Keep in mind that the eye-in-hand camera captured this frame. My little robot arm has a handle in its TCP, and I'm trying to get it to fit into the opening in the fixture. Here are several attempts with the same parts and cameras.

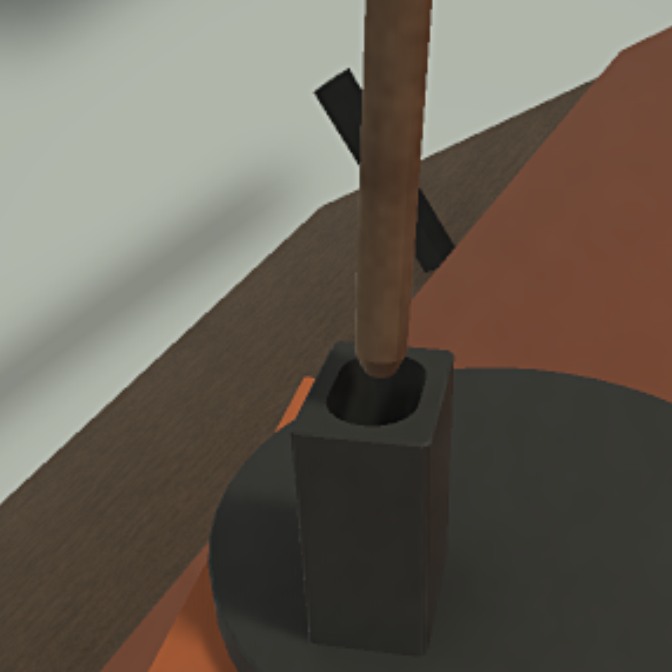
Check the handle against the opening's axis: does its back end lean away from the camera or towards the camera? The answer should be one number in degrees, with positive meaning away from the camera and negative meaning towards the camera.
-1

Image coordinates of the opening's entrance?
(377, 387)

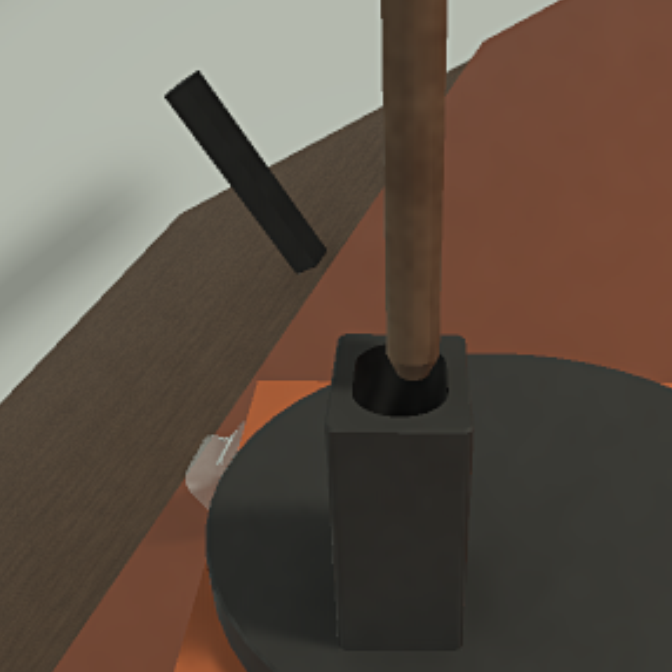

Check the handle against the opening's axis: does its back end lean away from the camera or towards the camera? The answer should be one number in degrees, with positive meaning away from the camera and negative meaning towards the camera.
0

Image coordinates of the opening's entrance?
(400, 377)

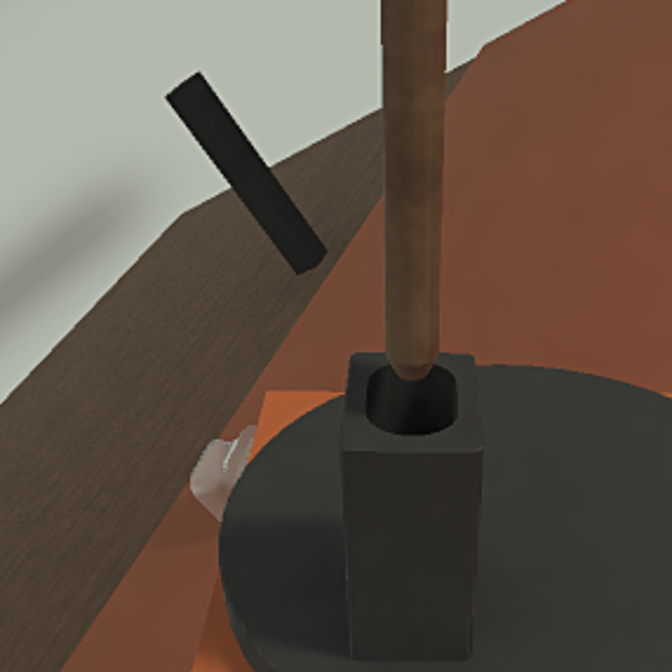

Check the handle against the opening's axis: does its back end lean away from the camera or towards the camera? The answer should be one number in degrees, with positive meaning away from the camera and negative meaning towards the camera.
0

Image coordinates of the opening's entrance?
(412, 396)

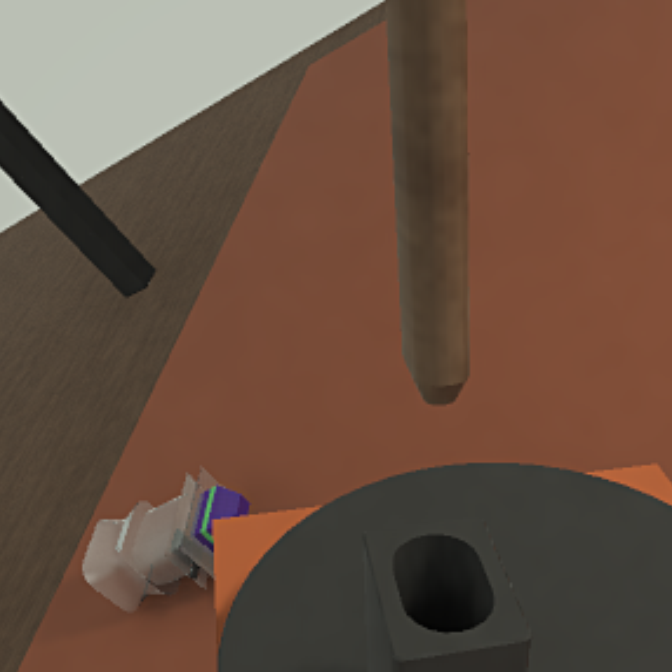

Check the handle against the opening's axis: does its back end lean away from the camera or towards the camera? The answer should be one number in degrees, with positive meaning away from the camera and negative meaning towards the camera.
+7

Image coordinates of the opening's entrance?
(442, 580)

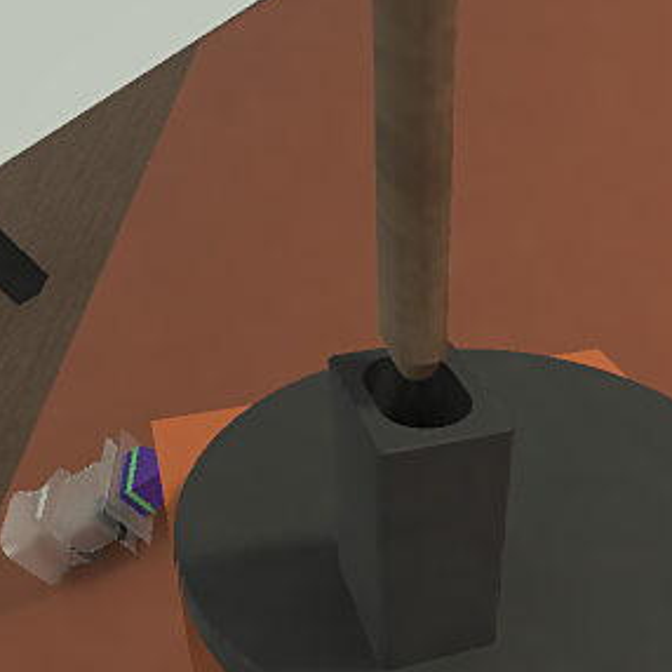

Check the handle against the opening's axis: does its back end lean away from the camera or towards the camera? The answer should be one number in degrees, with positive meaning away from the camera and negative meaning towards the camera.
0

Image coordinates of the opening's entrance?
(416, 388)

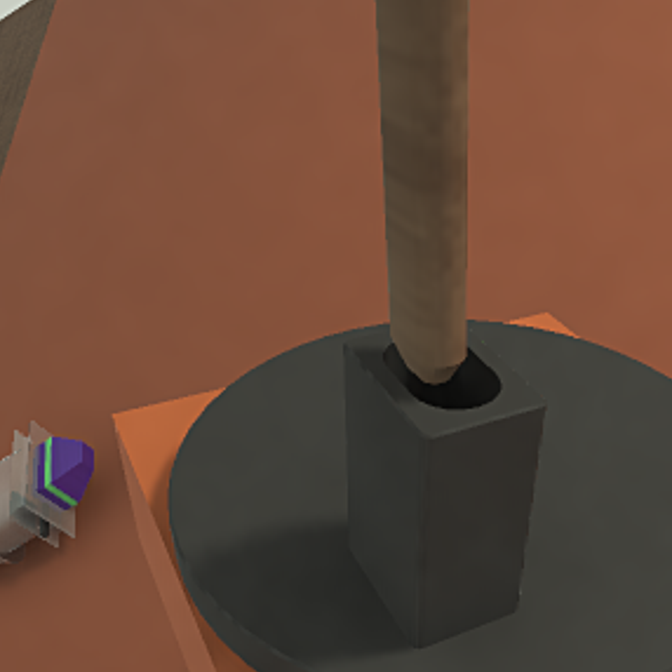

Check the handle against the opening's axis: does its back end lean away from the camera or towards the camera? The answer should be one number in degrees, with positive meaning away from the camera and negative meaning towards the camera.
+3

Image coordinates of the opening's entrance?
(441, 369)

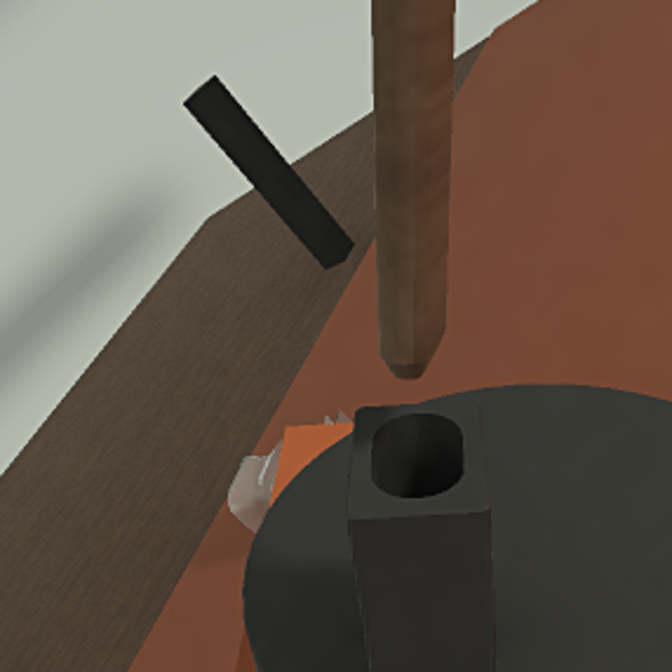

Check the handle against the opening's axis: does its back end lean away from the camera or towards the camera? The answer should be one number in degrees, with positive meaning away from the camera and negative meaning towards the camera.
+1

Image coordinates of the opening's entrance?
(417, 453)

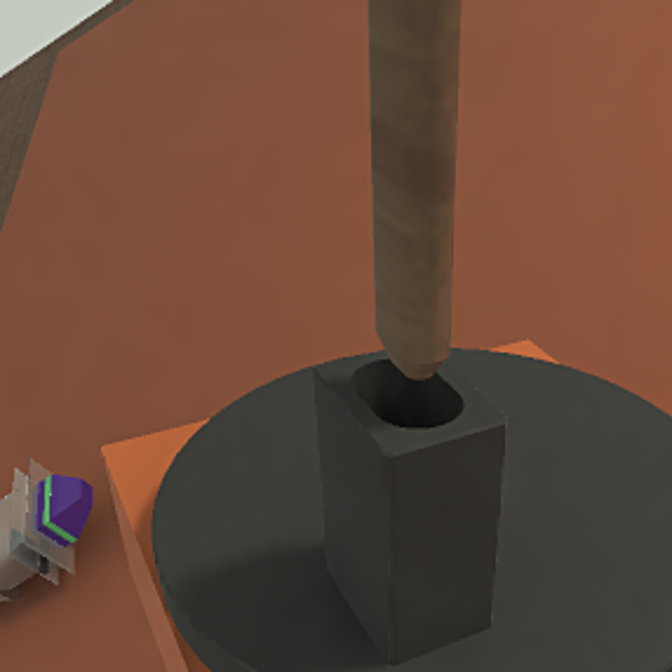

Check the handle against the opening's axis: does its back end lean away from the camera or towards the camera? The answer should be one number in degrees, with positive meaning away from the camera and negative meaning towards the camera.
0

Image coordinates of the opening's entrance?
(406, 391)
